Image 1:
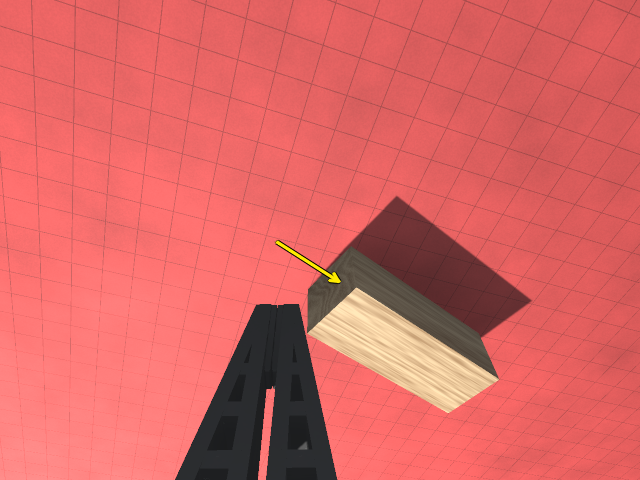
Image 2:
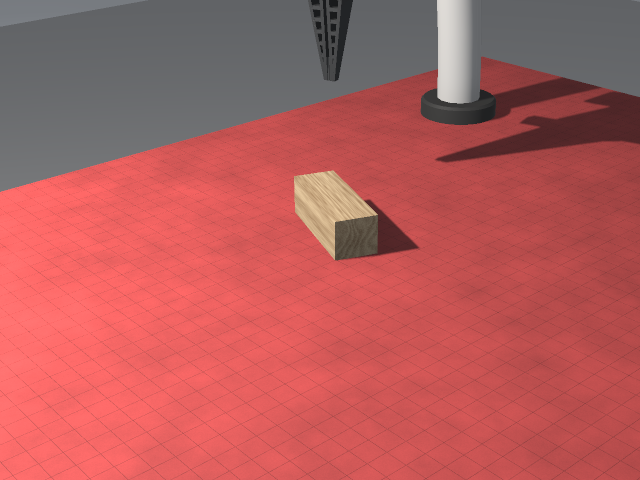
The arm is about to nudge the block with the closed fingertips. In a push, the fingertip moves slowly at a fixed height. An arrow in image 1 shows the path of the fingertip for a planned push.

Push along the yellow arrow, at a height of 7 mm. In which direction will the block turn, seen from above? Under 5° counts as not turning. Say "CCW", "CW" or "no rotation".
no rotation
